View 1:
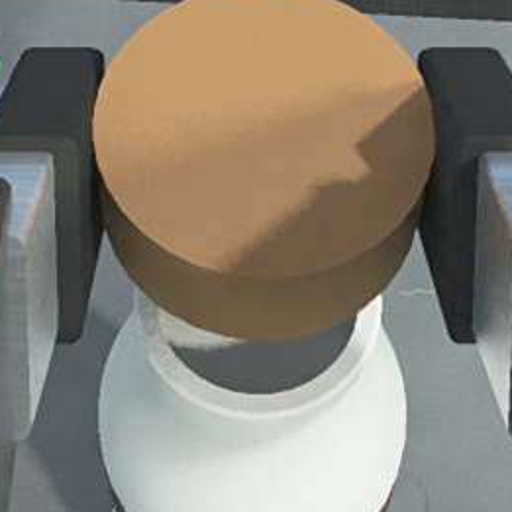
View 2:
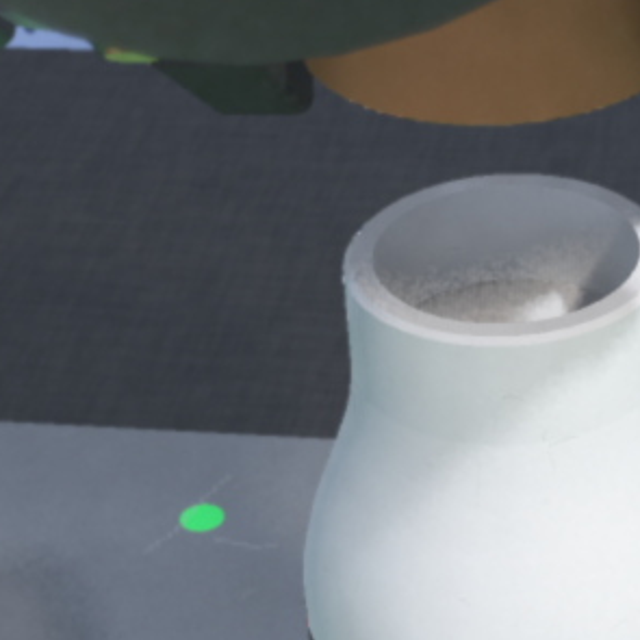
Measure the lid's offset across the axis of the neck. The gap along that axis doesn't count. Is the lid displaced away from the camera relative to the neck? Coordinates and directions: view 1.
Yes
